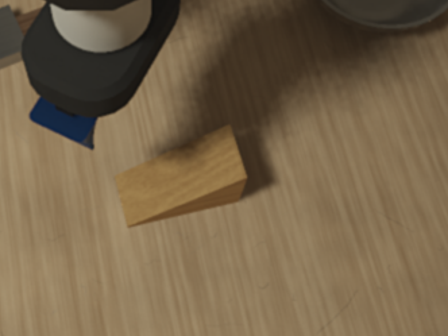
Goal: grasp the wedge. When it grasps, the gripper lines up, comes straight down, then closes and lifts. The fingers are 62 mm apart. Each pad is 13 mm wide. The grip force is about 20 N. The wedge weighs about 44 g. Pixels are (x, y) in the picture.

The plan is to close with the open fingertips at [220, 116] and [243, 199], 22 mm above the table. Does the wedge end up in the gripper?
Yes.
